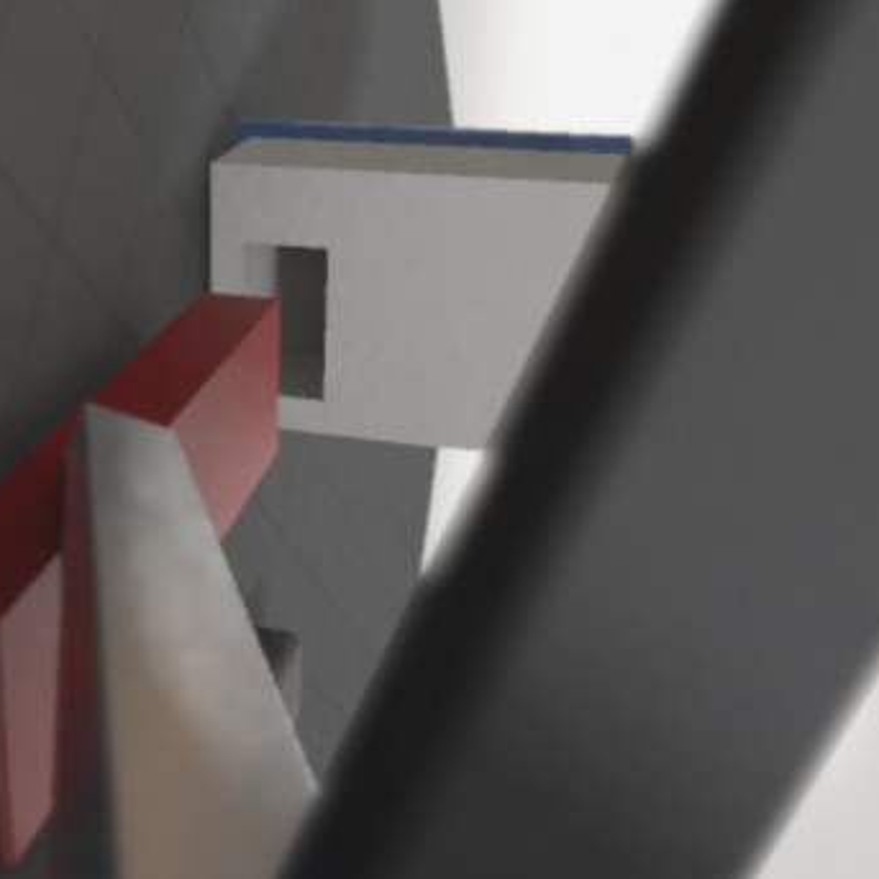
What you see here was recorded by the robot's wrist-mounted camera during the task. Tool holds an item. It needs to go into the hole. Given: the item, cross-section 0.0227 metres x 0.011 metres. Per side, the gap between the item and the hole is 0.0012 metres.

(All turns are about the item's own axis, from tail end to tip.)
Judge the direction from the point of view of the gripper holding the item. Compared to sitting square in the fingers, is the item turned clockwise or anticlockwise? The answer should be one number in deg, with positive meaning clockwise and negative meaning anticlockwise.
-20
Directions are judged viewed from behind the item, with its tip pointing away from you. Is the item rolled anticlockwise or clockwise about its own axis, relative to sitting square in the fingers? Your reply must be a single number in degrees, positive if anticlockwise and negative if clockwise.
20
